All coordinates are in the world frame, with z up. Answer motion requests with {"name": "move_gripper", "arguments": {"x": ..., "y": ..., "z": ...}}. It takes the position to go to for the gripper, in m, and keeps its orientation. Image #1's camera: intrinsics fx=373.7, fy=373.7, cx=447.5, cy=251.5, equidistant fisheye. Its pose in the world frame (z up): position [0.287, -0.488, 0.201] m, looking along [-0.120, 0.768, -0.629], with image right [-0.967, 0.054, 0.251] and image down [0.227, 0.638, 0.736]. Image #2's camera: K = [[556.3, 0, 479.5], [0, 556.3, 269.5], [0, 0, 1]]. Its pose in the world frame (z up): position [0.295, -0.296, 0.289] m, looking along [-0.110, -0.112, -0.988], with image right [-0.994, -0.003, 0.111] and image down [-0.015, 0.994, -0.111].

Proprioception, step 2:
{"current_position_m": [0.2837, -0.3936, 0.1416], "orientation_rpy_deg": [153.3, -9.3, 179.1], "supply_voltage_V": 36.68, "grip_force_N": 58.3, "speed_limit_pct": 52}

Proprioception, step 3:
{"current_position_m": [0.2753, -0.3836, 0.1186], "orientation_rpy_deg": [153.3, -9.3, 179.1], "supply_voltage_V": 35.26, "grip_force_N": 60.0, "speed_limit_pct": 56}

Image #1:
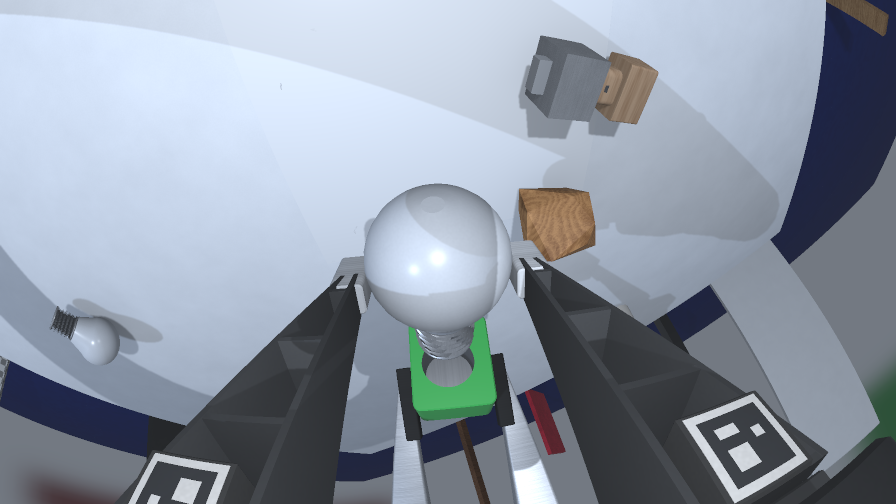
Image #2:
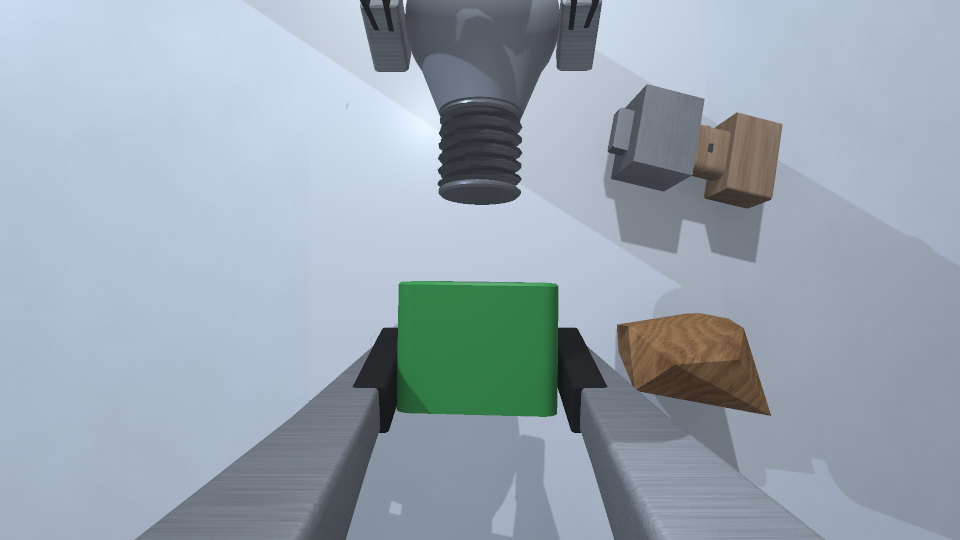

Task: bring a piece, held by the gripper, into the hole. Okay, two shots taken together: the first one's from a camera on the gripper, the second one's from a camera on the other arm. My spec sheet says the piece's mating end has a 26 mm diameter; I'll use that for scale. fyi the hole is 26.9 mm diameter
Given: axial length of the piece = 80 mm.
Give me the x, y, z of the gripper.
[0.2753, -0.3836, 0.1186]

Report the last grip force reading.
60.0 N

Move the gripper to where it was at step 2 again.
{"name": "move_gripper", "arguments": {"x": 0.2837, "y": -0.3936, "z": 0.1416}}
